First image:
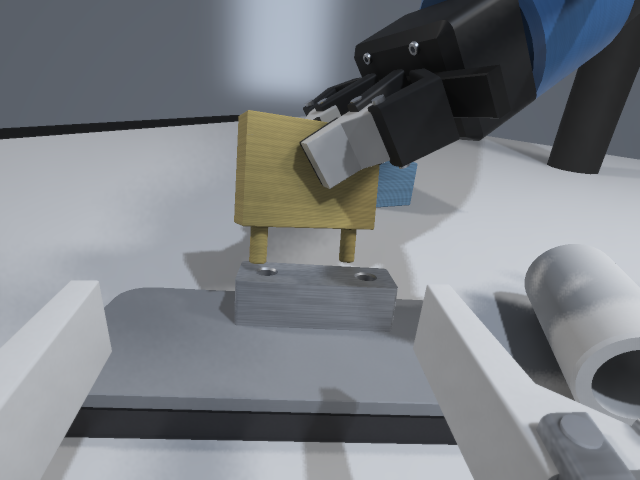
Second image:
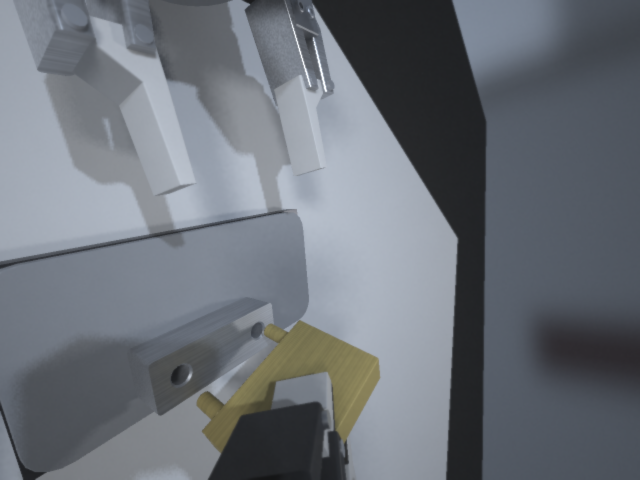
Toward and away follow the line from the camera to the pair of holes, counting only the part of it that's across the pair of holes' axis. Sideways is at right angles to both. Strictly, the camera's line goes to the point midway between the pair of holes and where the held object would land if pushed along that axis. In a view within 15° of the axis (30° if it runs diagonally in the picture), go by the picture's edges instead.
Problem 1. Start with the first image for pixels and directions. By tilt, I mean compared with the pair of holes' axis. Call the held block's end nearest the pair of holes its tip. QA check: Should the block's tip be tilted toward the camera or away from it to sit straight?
The tip should be tilted 9.3° away from the camera.
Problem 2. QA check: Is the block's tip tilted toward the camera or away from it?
The tip is tilted 9.3° toward the camera.
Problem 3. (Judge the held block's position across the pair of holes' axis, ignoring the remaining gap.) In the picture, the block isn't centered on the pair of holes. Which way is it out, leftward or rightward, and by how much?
Leftward, 5 mm
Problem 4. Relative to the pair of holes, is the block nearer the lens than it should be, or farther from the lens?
Farther
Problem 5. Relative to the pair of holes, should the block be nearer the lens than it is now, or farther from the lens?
Nearer
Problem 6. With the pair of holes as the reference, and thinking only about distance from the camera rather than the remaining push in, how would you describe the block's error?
Further from the camera than the target
